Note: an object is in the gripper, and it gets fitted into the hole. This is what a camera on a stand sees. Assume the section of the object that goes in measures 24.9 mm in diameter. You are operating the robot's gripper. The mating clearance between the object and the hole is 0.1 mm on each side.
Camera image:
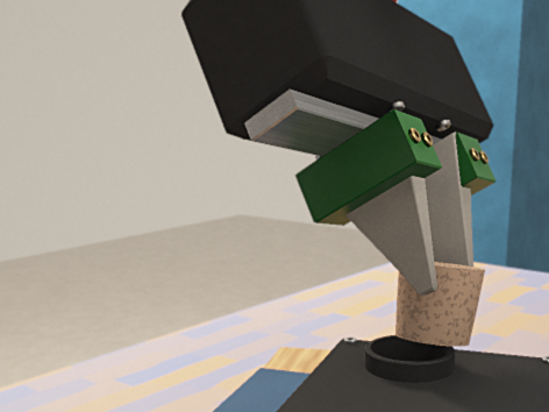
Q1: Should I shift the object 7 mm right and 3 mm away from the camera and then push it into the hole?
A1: Not yet. That move goes the wrong way. Tilt the object's upper end 5° left and 10° towards the camera, pivoting on its lower end. Move the object 7 mm left and 3 mm away from the camera. Then slide it straight in.
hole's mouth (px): (409, 348)
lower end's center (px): (431, 339)
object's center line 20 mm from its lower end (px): (440, 276)
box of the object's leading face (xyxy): [395, 332, 469, 346]
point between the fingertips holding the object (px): (449, 291)
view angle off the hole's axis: 71°
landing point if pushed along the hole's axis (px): (431, 351)
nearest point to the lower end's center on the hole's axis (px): (410, 335)
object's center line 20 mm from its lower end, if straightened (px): (434, 277)
